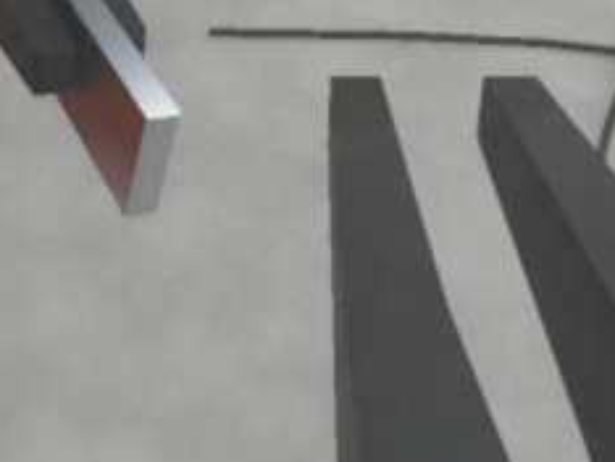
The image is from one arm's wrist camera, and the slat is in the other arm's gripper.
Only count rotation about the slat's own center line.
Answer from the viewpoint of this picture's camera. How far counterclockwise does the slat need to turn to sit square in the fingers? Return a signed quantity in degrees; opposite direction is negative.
6
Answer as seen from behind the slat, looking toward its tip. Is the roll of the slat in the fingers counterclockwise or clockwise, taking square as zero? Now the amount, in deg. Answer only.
6° counterclockwise
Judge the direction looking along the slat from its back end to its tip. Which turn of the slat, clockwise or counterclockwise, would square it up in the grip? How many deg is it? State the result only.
6° clockwise
